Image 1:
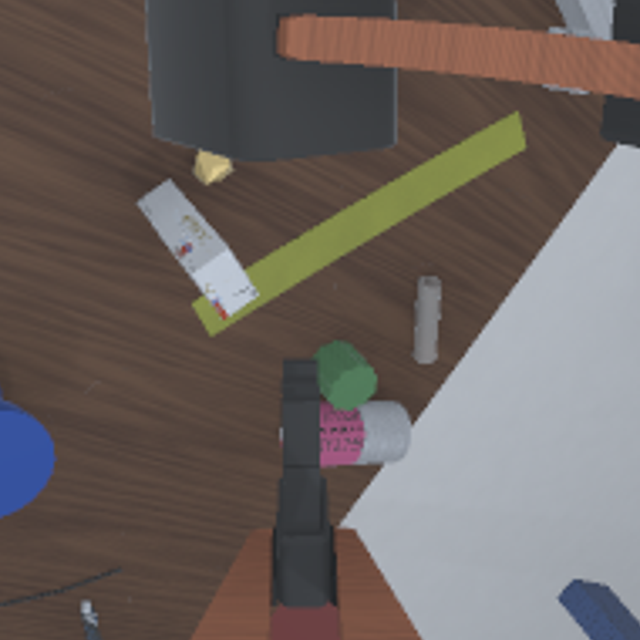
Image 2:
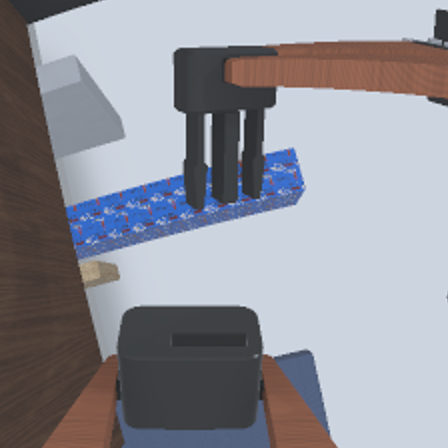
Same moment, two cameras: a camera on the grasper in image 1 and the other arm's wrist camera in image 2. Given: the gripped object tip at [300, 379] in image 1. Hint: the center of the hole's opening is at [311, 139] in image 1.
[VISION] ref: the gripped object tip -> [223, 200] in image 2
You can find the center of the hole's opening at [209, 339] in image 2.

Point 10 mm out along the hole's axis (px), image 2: [210, 309]
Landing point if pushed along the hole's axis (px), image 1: [294, 144]
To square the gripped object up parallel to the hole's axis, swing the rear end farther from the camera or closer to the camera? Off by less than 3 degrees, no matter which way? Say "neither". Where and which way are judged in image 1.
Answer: neither
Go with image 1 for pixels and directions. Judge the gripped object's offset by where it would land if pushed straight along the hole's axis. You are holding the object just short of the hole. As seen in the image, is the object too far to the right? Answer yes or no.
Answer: No
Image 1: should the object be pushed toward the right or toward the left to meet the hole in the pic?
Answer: toward the right
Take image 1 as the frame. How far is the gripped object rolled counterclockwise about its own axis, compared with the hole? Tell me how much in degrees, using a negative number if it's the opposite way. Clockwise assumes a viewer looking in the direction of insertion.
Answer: 28.8
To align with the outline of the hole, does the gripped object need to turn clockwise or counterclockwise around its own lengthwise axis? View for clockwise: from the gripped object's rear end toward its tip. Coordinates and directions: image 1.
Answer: Clockwise
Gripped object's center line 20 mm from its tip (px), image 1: [302, 484]
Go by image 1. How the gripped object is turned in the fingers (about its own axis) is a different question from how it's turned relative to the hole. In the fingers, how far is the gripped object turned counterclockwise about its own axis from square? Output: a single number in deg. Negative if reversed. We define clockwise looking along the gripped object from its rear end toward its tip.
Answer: 0.0
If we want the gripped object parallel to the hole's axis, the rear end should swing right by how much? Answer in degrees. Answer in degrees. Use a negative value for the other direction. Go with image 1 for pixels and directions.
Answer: 0.4
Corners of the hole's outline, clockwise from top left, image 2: [171, 333], [246, 333], [248, 346], [170, 346]
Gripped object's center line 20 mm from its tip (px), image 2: [225, 123]
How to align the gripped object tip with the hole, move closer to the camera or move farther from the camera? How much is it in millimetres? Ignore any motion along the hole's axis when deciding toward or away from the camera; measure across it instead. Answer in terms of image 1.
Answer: 5 mm farther
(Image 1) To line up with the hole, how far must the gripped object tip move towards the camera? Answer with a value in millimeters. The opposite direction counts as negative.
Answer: -5
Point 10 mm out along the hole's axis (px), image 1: [312, 200]
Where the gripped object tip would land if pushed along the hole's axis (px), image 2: [219, 330]
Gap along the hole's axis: 39 mm
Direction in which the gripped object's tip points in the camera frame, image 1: [-0.02, -0.87, -0.50]
